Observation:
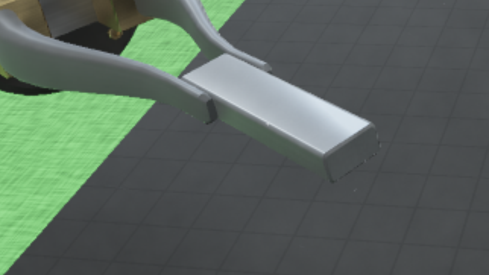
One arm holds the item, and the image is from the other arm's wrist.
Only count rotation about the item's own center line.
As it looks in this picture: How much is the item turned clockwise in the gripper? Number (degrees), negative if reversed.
-5
